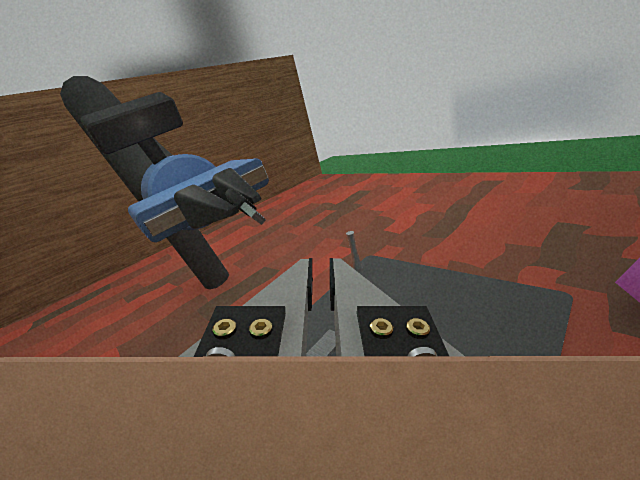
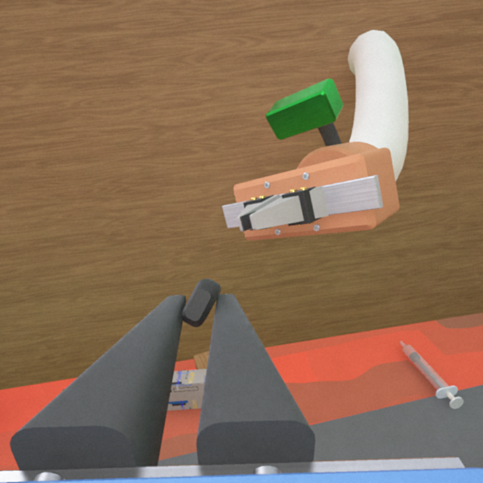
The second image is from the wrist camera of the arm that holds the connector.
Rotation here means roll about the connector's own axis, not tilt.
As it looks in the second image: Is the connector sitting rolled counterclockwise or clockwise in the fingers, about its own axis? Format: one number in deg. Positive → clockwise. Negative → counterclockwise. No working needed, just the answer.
29
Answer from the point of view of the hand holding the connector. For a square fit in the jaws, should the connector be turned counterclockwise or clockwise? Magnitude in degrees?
29° counterclockwise
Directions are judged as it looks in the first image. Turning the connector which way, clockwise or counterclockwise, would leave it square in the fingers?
clockwise
